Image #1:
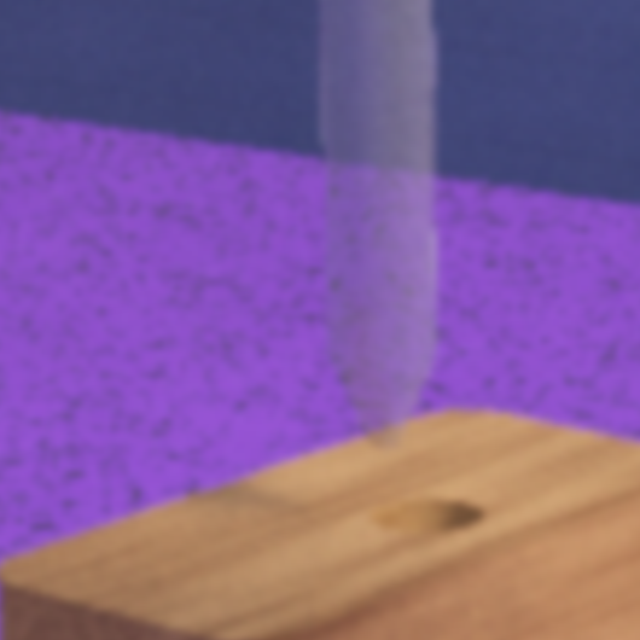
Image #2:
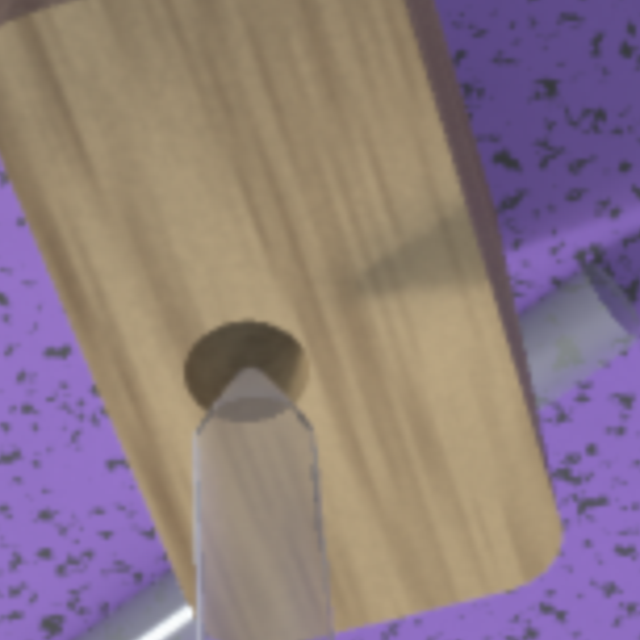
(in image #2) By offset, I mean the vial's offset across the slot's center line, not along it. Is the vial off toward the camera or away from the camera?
toward the camera
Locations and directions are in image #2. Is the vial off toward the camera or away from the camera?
toward the camera
